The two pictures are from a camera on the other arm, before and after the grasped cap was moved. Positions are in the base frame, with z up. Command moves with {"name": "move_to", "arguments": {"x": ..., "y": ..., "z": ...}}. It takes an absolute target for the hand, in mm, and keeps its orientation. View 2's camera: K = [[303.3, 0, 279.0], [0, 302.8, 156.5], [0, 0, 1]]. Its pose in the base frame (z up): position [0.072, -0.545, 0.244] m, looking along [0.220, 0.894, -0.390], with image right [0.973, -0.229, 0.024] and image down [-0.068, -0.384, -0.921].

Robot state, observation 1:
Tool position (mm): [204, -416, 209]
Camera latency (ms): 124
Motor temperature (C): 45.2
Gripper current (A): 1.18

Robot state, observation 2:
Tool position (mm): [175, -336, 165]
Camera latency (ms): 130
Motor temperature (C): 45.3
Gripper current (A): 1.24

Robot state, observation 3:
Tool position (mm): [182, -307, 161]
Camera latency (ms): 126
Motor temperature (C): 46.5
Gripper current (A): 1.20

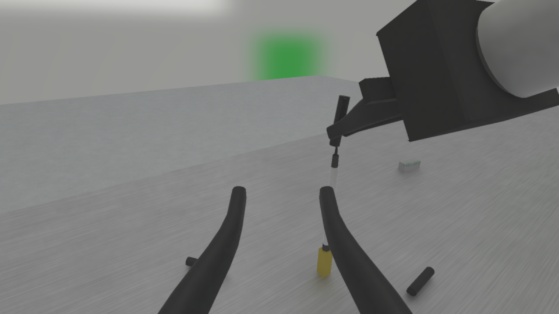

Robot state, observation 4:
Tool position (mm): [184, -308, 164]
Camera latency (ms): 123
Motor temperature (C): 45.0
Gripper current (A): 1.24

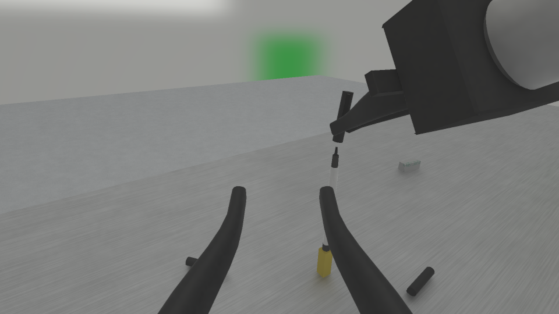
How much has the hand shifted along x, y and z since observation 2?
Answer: [9, 28, -1]
